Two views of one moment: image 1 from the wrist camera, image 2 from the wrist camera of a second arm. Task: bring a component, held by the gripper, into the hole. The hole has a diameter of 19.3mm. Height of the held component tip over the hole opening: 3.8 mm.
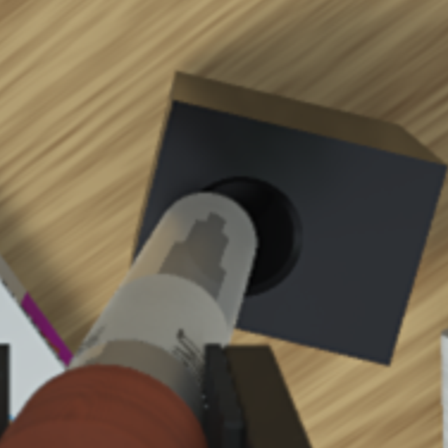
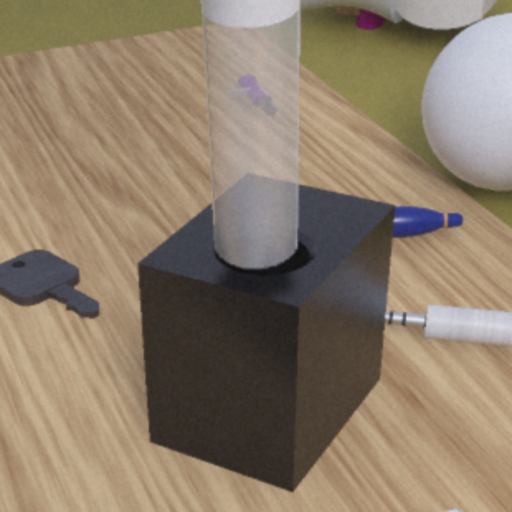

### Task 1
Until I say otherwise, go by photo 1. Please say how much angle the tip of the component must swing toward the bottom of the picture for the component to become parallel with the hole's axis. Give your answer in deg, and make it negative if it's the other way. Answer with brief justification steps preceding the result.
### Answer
Tip at (207, 239)
50 mm back along its center line: (165, 333)
If it were straight, that would be at (213, 331)
The difference has a component of 3.4 px toward the bottom of the picture
At about 7.19 px/mm, that's 3.4 / 7.19 = 0.5 mm
Its tail end leans asin(0.5 / 50) = 1° that way, so its tip points toward the top of the picture
Answer: 1
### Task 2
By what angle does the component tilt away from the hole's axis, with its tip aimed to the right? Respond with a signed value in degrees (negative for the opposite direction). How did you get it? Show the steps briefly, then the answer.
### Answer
Tip at (207, 239)
50 mm back along its center line: (165, 333)
If it were straight, that would be at (213, 331)
The difference has a component of 48.1 px to the left
At about 7.52 px/mm, that's 48.1 / 7.52 = 6.4 mm
Its tail end leans asin(6.4 / 50) = 7° that way, so its tip points to the right
Answer: 7
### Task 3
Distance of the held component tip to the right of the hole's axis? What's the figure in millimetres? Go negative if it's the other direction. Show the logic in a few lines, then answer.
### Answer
Tip at (207, 239), hole at (240, 237)
Gap along the axis ≈ 3.8 mm
Pushed straight in, it lands at (206, 234)
Its miss has a component of 34.0 px to the left
Scale that way ≈ 5.65 px/mm
Offset = 34.0 / 5.65 = 6.0 mm
Answer: -6.0
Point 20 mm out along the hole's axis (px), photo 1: (246, 267)
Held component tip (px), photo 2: (256, 246)
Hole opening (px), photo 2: (264, 249)
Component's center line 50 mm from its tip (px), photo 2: (250, 13)
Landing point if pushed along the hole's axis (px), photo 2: (255, 262)
